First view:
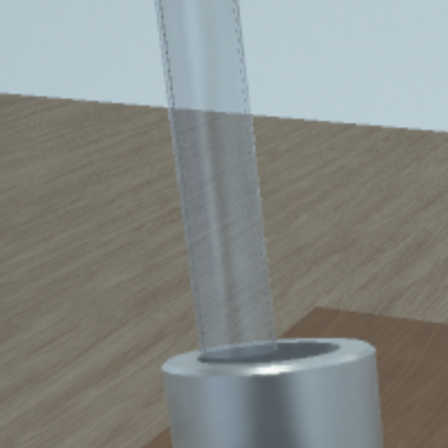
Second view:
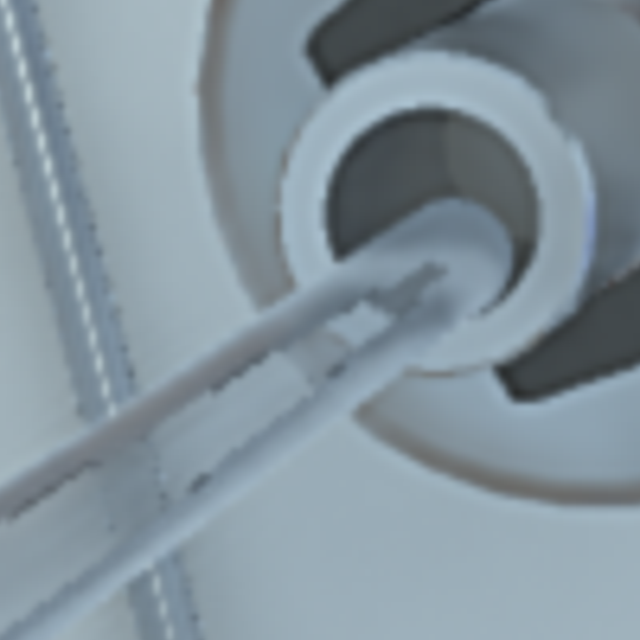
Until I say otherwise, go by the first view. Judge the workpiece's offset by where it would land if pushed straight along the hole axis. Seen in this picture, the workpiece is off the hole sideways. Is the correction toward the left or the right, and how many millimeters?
Toward the right, 2 mm
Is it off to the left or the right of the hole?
left
